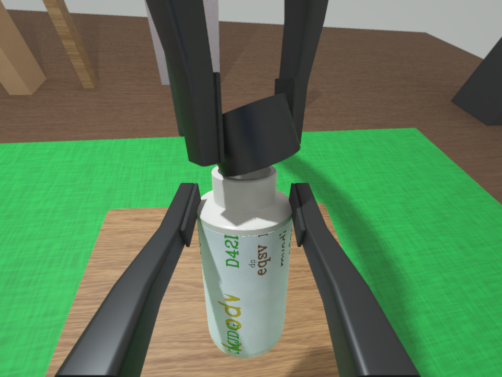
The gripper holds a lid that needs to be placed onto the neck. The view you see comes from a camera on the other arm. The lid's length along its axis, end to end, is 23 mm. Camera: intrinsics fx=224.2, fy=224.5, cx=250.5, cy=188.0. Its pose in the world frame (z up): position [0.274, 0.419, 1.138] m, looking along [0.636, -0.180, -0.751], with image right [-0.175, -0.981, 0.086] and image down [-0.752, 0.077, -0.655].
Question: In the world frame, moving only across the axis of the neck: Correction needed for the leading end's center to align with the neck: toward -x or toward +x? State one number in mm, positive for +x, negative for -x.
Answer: 9

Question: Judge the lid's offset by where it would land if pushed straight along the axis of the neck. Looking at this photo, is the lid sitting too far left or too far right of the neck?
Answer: It's sitting too far right.

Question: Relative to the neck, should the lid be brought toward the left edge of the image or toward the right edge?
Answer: It should be brought toward the left edge.

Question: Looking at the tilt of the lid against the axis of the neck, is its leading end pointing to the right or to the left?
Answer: Right

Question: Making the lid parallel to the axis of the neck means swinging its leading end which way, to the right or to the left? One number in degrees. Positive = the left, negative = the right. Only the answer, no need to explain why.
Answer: 20

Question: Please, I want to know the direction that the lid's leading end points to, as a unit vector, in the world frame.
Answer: [-0.58, -0.31, -0.76]

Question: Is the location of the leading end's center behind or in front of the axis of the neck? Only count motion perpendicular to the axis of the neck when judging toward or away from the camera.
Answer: In front

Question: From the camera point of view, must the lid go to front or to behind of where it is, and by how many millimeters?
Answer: To behind, 8 mm

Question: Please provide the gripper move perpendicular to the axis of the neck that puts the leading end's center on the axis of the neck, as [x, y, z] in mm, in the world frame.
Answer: [8.7, 5.7, -4.3]

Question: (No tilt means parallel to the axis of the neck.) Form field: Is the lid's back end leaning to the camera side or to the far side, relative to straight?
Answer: The back end leans 7° to the far side.

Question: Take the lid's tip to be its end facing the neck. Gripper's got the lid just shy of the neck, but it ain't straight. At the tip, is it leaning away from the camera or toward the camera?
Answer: Toward
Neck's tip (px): [244, 169]
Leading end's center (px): [260, 161]
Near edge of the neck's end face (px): [243, 180]
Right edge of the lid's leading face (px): [299, 147]
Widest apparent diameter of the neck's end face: 63 px
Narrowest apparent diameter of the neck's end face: 20 px
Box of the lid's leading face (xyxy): [221, 146, 300, 177]
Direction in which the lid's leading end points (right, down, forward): [0.34, 0.91, 0.26]
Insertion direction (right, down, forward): [0.00, 0.92, 0.39]
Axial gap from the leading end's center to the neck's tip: 7 mm
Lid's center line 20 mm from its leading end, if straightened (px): [261, 114]
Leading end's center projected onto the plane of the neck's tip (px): [260, 175]
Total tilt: 21°
